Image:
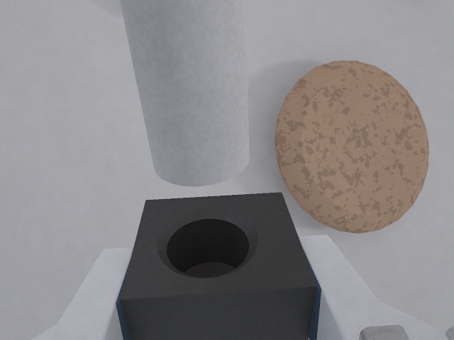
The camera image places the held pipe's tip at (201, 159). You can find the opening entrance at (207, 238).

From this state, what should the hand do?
It's lined up and straight, so slide it straight in.

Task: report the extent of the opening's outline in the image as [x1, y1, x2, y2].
[165, 212, 249, 270]

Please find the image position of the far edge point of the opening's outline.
(205, 212)

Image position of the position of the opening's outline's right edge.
(248, 234)

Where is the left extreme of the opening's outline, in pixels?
(165, 242)

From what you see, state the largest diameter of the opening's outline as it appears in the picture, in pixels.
84

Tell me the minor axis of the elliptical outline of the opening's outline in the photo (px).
57

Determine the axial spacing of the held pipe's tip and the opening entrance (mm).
20.7

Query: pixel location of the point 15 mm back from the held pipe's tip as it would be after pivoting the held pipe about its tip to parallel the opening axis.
(196, 84)

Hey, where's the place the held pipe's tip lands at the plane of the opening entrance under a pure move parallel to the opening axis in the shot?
(207, 238)

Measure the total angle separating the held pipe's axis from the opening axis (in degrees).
2
